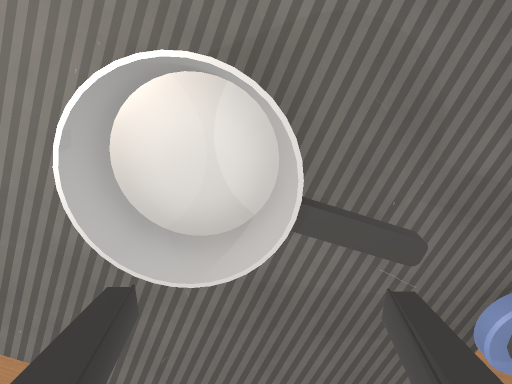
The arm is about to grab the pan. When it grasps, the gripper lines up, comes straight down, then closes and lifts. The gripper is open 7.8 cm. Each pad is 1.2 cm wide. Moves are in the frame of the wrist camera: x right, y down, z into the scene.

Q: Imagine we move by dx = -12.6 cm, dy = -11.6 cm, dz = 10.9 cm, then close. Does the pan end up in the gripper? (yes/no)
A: no
